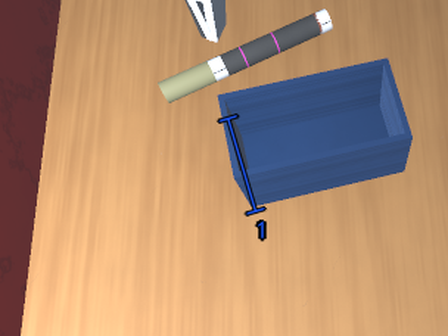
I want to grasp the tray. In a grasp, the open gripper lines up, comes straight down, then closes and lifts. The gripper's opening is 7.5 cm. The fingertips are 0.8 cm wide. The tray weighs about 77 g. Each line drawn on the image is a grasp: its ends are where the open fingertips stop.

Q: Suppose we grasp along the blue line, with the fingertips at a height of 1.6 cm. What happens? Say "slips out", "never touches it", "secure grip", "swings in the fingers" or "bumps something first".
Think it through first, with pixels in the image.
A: Open fingertips: (228, 118) and (255, 211)
Way in: clear.
The fingers overlap it by 3.5 cm from their tips.
Width at the pads: 6.0 cm
Once gripped, the pads press on it head-on.
Weight: about 77 g
Center of mass: (317, 139), 5.6 cm horizontally from the middle of where it's gripped
The pads can hold that.
Answer: secure grip
